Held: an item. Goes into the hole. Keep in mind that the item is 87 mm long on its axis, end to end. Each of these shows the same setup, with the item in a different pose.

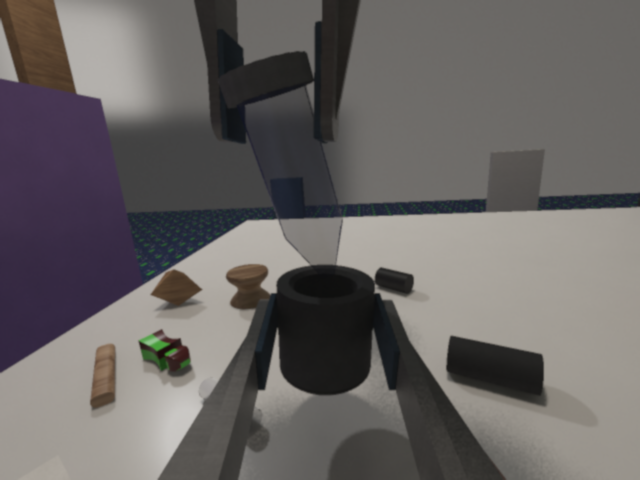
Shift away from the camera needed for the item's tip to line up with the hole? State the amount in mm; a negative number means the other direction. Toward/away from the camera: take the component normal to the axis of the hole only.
-6
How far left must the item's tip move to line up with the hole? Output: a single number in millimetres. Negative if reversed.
+1

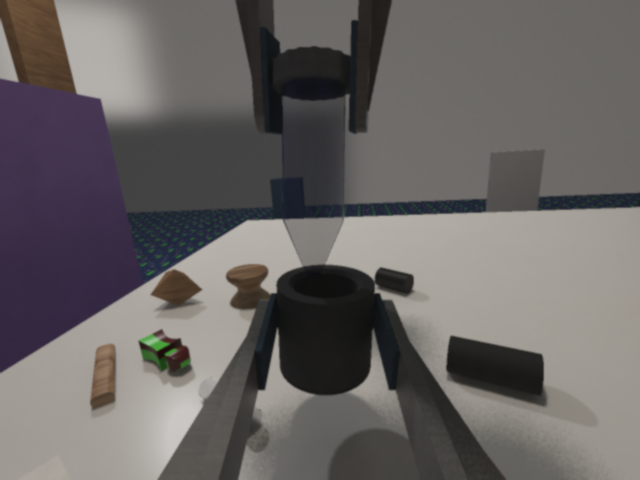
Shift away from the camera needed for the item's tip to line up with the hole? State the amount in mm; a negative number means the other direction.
-2
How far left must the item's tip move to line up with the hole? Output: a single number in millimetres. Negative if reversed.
-5

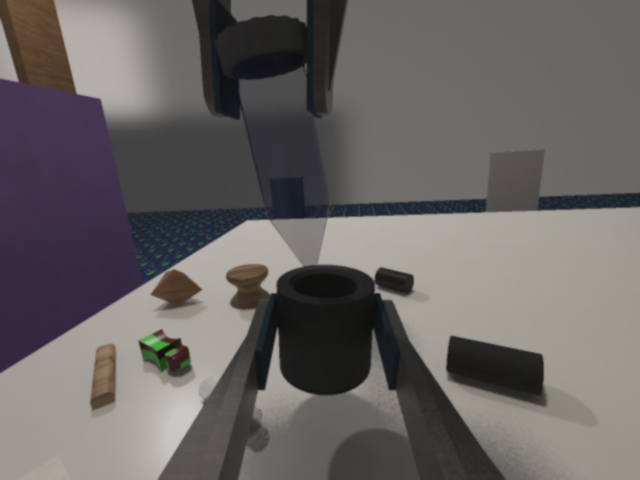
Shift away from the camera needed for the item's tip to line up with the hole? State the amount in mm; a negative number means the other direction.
+3
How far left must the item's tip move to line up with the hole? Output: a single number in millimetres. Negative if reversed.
-7

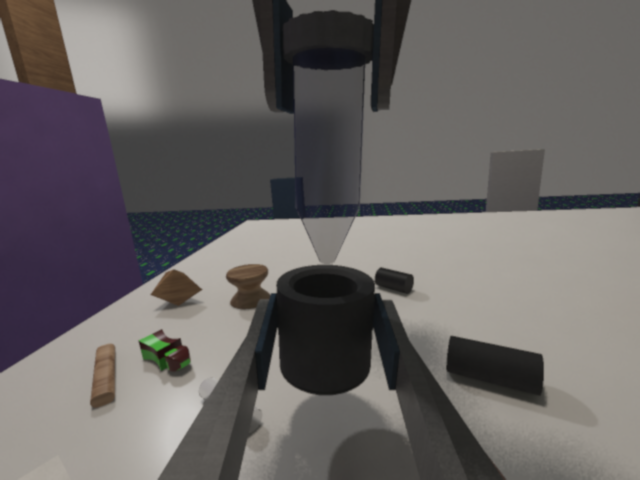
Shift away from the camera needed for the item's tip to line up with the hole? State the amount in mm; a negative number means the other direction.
+1
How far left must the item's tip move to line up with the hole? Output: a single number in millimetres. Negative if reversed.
+1

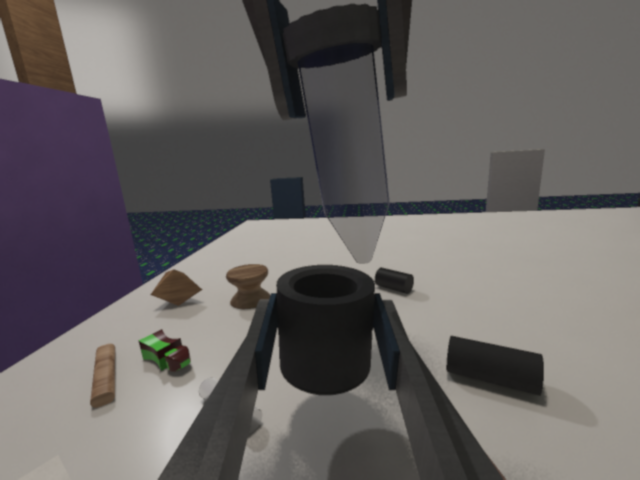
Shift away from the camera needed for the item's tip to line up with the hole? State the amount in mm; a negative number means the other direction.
+1
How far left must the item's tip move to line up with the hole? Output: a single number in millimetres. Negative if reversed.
+16

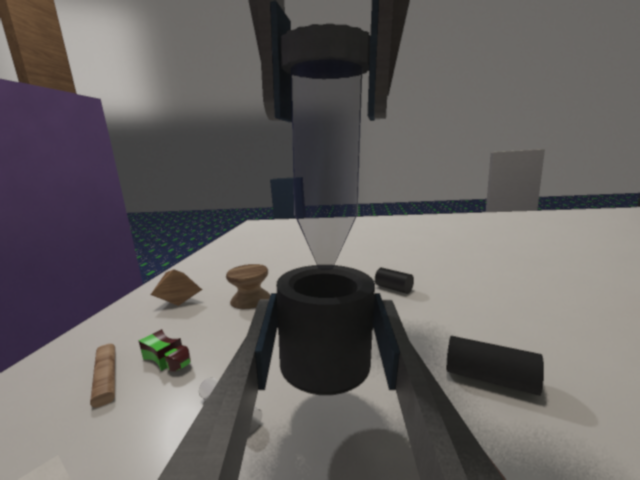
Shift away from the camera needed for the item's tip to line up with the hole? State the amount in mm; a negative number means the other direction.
0
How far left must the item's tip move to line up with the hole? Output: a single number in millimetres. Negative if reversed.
0

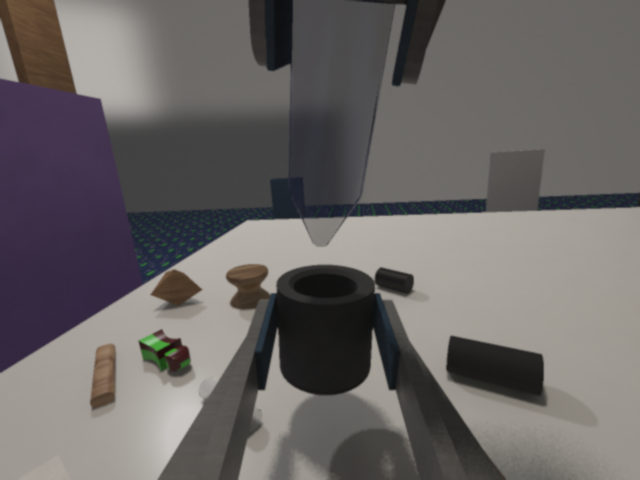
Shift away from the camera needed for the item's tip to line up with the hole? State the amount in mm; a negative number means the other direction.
+7
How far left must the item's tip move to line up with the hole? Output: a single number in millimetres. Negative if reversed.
-2

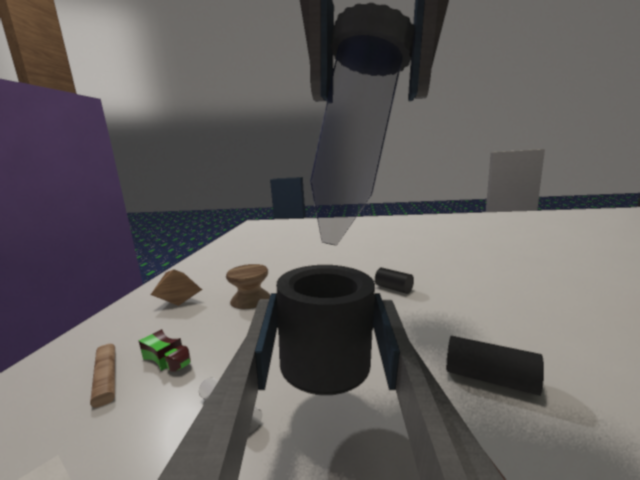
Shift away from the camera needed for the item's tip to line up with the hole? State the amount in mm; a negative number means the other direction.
+3
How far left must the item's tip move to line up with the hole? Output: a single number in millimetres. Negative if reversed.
+1
